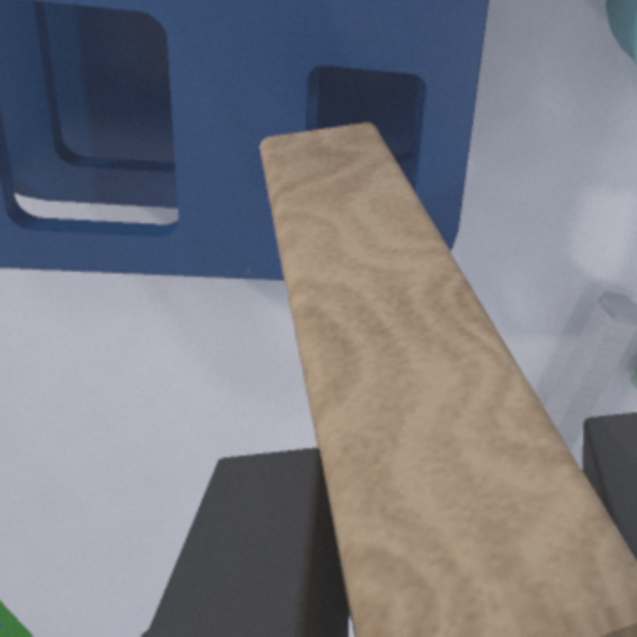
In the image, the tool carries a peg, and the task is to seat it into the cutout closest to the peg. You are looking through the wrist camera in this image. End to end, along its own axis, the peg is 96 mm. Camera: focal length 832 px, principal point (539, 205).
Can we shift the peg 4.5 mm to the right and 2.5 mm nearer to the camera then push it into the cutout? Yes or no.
No. Tilt the peg's tail end 11° to the left and 9° further from the camera, pivoting on its leading end. Roll it 9° clockwise, as seen from its tail end. Then make that move, and push it straight in.
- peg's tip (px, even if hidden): (330, 209)
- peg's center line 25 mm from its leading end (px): (355, 281)
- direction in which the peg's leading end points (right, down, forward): [-0.35, -0.39, 0.85]
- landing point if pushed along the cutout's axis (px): (337, 158)
